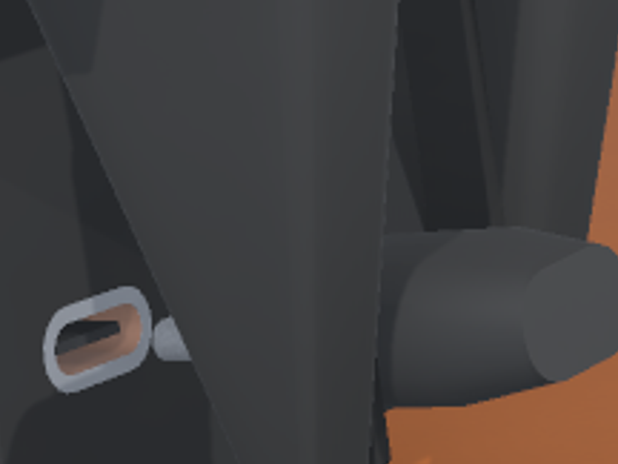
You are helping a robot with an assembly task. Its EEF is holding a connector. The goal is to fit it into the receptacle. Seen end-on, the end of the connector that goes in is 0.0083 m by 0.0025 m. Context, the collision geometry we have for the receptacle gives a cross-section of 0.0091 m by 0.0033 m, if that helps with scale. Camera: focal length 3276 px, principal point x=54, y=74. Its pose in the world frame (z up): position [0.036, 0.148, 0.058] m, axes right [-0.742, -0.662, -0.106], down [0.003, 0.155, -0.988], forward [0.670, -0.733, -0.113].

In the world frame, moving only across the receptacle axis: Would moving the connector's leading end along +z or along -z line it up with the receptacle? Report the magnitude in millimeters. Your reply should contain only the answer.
1.1 mm -z
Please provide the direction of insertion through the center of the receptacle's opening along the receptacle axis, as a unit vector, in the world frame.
[1.00, 0.08, 0.00]
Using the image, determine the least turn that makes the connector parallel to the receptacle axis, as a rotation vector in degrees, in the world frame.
[0, -5, 7]
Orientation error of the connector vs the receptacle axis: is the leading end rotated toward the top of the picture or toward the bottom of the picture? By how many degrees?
3 deg down
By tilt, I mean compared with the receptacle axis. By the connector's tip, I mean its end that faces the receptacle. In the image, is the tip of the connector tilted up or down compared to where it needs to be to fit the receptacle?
down
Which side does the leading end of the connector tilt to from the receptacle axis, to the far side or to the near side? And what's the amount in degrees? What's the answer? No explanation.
8 deg to the far side
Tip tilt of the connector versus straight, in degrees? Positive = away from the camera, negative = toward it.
+8°
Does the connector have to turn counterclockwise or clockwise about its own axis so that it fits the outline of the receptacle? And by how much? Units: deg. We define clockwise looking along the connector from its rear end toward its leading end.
5 deg clockwise
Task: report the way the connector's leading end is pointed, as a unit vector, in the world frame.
[1.00, -0.04, -0.08]
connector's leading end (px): x=195, y=325
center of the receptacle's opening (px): x=98, y=338
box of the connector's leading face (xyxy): [149, 292, 239, 360]
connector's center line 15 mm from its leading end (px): x=386, y=319
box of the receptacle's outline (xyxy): [54, 303, 141, 375]
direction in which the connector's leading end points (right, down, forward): [-0.70, 0.08, 0.71]
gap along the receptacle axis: 7.7 mm
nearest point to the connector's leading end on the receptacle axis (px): x=199, y=343
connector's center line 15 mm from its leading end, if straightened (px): x=407, y=334
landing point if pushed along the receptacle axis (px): x=94, y=321
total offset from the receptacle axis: 1.1 mm
